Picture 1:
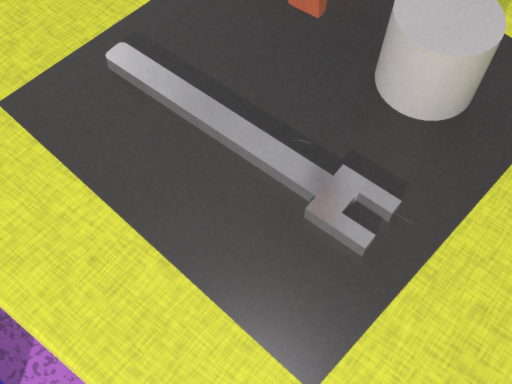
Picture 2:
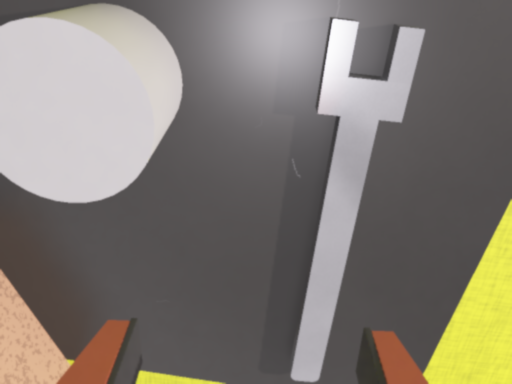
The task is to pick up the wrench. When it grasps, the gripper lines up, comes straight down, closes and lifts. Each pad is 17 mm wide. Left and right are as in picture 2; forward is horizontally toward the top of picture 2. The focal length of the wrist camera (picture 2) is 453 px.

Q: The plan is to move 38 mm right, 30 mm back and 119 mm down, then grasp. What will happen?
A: It's held firmly, and lifts cleanly.
